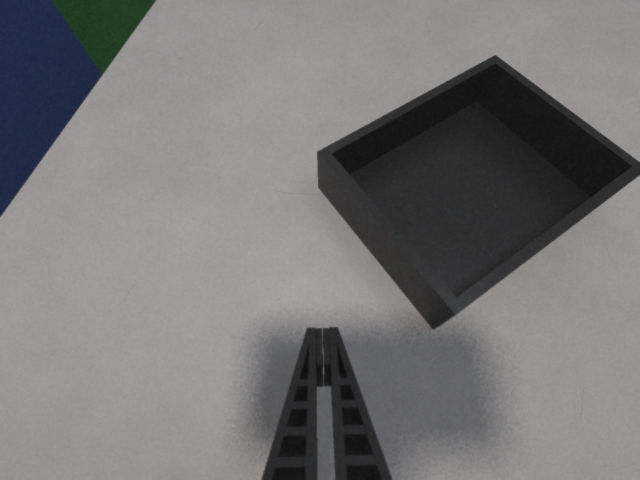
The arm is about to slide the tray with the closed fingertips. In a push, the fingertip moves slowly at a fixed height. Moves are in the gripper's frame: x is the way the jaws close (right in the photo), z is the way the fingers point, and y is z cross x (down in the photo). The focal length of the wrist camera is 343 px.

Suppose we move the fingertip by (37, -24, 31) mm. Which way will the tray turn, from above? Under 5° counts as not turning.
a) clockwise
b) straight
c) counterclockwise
b

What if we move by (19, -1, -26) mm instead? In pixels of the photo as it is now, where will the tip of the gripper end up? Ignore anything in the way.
(401, 406)
